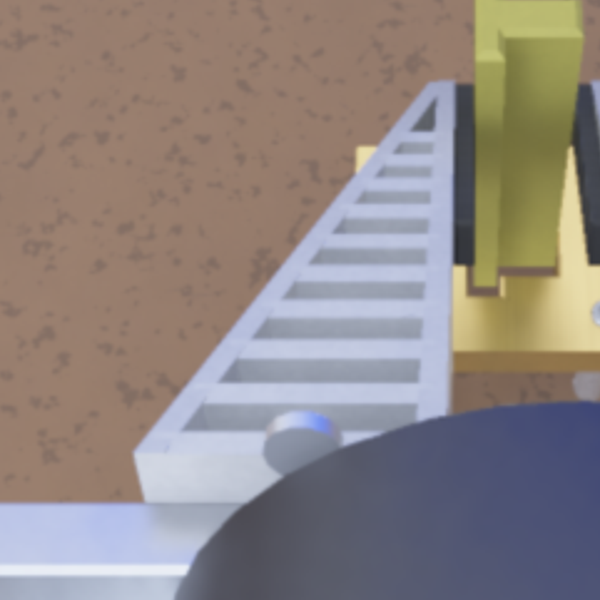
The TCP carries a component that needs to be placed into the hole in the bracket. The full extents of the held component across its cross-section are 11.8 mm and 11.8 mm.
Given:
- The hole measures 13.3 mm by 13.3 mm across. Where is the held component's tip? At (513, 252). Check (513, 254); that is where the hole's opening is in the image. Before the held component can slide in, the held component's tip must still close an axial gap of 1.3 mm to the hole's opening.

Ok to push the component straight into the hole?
Yes. It's lined up and straight, so guide it straight in.

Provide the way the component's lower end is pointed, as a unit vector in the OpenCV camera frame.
[0.00, 0.56, 0.83]

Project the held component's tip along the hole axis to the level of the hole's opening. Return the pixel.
(513, 256)

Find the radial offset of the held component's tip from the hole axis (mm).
0.4
